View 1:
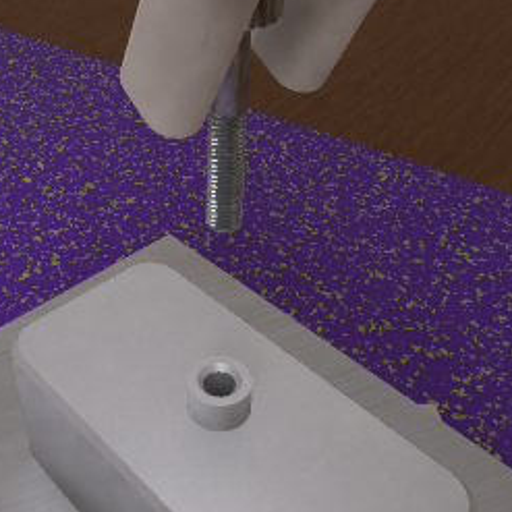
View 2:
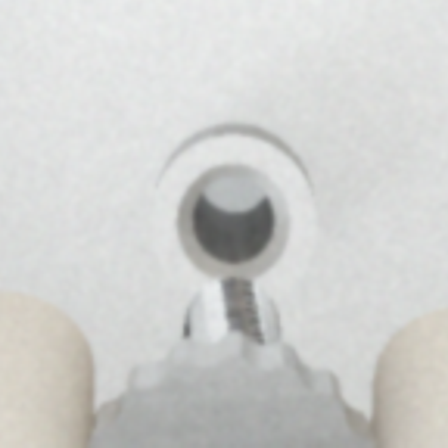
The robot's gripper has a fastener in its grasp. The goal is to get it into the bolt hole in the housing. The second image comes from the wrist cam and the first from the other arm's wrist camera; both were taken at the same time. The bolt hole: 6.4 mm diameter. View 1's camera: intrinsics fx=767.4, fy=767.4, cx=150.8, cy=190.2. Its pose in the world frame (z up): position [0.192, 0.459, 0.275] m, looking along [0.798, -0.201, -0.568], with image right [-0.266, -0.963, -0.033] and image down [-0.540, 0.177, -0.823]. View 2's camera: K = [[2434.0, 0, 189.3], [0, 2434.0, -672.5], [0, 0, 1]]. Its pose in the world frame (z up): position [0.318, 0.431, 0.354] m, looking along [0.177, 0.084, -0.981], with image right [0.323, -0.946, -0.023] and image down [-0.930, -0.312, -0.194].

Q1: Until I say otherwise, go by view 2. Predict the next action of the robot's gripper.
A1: It's lined up and straight, so push it straight in.
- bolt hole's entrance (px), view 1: [219, 379]
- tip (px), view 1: [223, 223]
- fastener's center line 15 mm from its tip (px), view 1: [226, 146]
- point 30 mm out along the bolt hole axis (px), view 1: [222, 260]
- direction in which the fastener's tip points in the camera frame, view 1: [0.03, 0.82, 0.57]
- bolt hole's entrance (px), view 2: [233, 222]
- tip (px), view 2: [232, 325]
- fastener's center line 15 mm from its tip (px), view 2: [231, 383]
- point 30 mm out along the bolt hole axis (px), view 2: [230, 300]
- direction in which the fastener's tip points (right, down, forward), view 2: [0.02, 0.19, 0.98]
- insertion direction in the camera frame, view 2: [0.02, 0.19, 0.98]
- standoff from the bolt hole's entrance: 38.0 mm
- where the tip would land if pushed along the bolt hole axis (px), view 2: [235, 221]
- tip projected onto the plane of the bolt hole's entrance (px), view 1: [219, 379]
